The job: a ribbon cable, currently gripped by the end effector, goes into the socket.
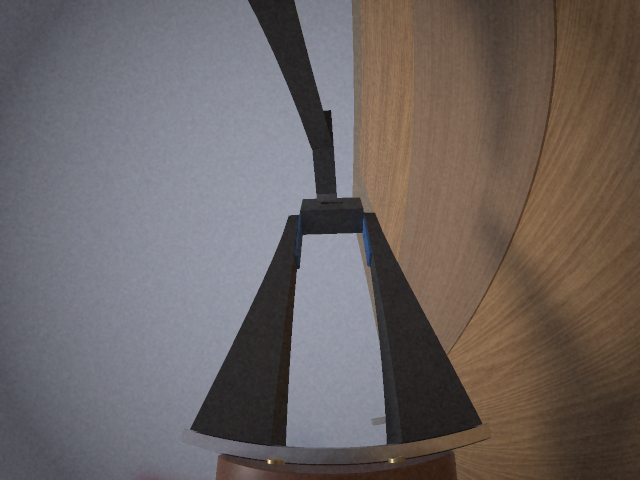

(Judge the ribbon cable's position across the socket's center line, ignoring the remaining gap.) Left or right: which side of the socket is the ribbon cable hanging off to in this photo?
left

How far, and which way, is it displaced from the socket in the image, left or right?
3 mm left
